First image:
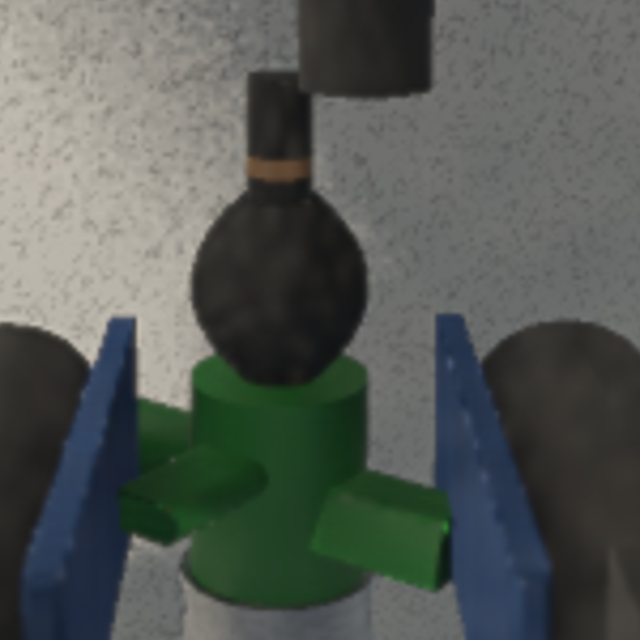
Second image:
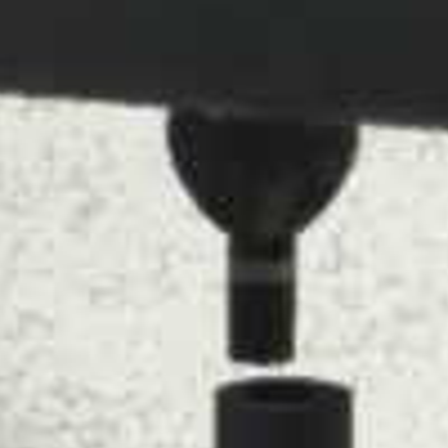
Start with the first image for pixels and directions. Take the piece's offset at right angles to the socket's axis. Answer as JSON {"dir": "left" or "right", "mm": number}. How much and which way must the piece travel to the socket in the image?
{"dir": "right", "mm": 4.5}
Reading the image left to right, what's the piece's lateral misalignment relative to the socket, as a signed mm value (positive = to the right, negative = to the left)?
-4.5 mm
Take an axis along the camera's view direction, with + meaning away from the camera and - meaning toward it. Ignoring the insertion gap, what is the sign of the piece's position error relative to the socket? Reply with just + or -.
+
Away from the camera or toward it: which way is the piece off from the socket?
away
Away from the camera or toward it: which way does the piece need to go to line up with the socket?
toward
